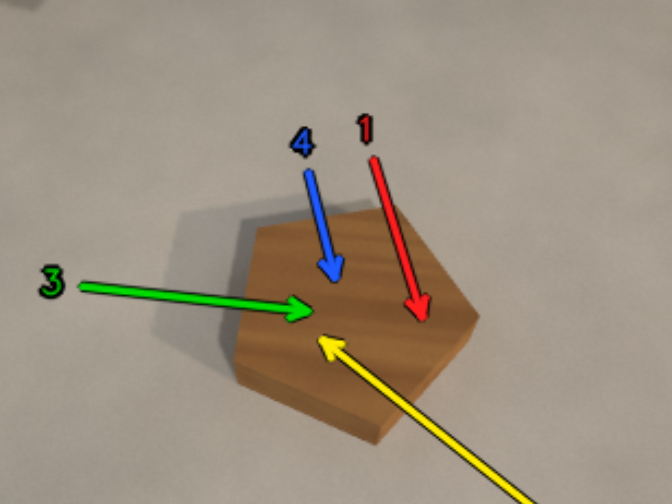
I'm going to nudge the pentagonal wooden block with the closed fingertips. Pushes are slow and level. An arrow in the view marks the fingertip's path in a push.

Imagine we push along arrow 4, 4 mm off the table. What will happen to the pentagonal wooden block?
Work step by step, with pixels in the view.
The push goes from [308, 172] to [334, 277].
In the view, it goes mostly down.
The center of mass is at [347, 315].
The push's line passes through the center of mass.
Pushing down, through the center of mass, slides it with almost no turn.
Answer: It slides along with almost no turn.
